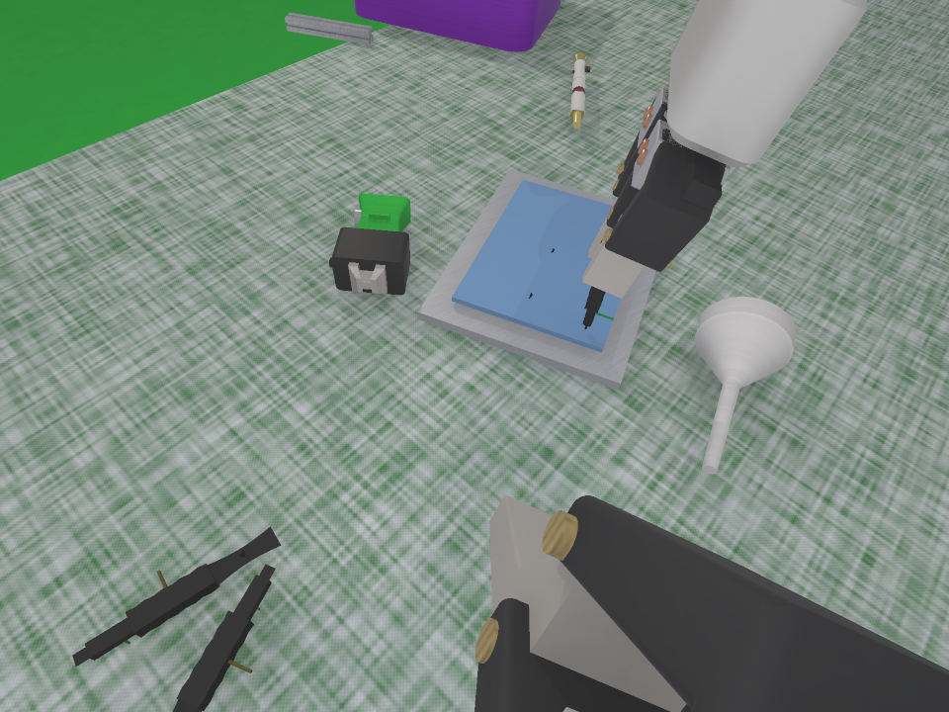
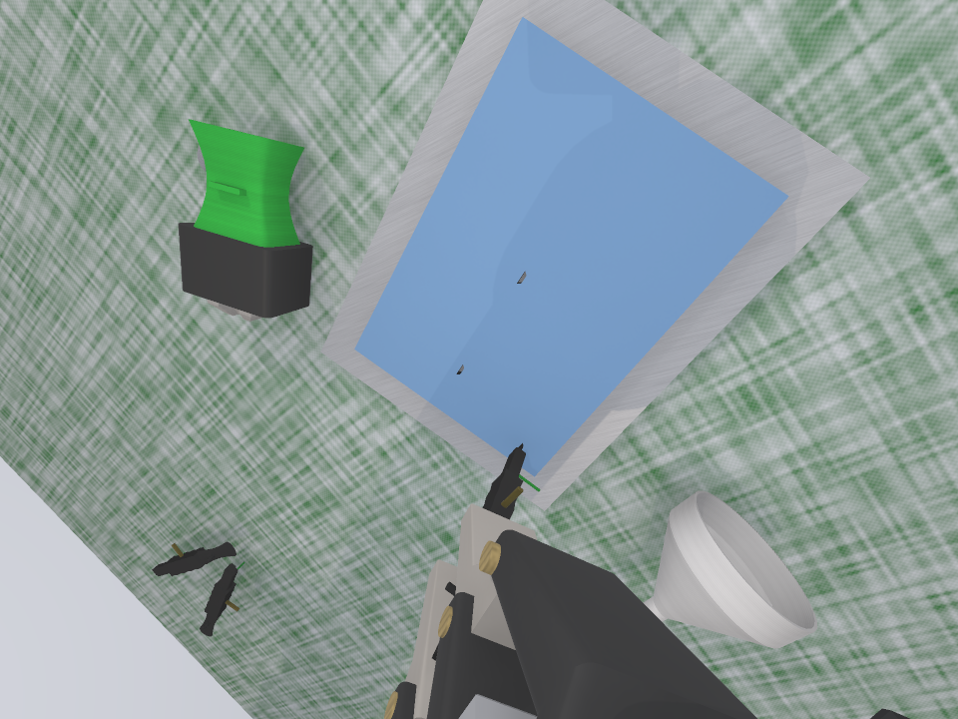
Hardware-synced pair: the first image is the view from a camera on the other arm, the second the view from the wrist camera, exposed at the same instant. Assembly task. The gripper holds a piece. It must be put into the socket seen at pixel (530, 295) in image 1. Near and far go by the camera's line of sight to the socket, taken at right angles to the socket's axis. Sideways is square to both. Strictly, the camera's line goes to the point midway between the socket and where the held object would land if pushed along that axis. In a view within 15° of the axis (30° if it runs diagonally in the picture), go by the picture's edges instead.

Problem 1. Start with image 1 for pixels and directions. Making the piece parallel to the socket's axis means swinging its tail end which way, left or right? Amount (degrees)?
right, 0.7 deg
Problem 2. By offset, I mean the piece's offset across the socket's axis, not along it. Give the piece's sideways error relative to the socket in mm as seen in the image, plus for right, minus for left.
+30.1 mm
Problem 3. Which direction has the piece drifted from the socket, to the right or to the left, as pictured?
It has drifted to the right.
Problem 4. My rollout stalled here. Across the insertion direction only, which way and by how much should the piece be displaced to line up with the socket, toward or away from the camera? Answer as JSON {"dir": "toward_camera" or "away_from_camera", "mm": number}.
{"dir": "away_from_camera", "mm": 13.4}
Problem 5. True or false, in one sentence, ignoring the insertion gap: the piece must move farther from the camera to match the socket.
True, it must move farther from the camera.
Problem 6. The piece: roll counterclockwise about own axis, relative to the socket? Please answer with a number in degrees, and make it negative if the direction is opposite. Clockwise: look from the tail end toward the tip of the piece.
-1.4
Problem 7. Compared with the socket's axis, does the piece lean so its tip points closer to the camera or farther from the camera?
farther
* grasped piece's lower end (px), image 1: (586, 326)
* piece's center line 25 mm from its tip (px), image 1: (596, 294)
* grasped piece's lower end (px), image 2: (520, 447)
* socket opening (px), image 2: (460, 370)
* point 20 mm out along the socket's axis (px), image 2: (440, 394)
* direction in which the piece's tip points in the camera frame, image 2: [0.31, -0.40, 0.86]
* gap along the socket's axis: 2.1 mm
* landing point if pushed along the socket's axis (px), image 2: (521, 443)
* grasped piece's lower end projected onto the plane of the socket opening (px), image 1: (585, 329)
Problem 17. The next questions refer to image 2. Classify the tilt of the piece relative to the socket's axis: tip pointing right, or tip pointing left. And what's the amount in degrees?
right, 0.8 deg
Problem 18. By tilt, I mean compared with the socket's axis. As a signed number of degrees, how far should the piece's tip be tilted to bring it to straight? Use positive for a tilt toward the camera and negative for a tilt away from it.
-5.7°
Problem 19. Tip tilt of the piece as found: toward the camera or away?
As found, the tip is tilted 5.7° toward the camera.
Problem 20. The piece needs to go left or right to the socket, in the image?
Left
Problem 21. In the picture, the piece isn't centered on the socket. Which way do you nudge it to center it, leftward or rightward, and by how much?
Leftward, 29.8 mm
